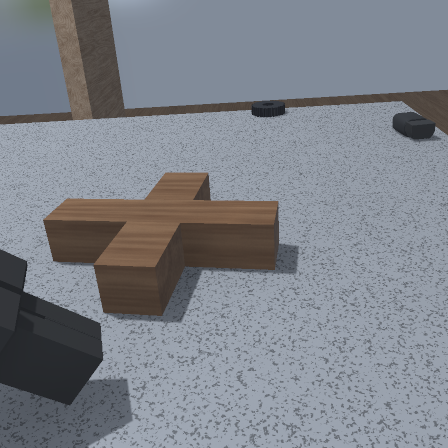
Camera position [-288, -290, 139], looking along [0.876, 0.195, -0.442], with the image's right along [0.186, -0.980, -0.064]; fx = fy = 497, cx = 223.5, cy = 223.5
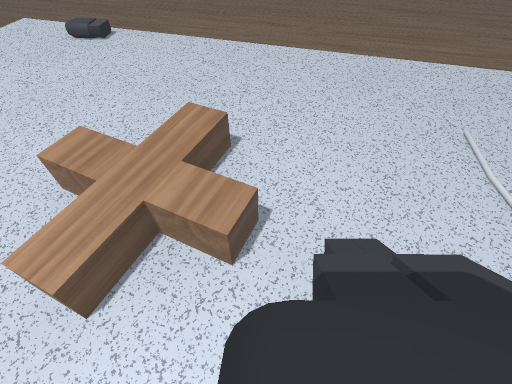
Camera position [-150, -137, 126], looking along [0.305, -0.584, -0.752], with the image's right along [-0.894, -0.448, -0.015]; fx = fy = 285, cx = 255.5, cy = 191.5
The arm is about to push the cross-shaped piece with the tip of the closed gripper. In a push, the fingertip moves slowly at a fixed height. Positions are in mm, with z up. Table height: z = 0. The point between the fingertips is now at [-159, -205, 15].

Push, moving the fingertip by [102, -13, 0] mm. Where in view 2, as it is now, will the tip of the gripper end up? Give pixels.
[174, 170]

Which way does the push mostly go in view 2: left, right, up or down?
left

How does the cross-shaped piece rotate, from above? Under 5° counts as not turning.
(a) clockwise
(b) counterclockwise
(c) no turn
b
